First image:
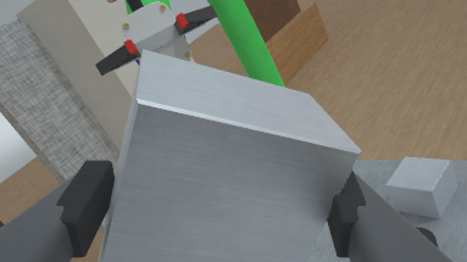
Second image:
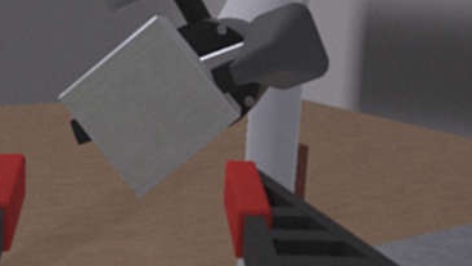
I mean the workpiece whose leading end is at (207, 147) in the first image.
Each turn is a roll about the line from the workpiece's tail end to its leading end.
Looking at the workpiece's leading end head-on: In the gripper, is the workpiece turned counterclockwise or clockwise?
counterclockwise

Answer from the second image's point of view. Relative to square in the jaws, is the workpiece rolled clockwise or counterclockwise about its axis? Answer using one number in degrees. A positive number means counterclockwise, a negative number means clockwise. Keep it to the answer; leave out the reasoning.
19
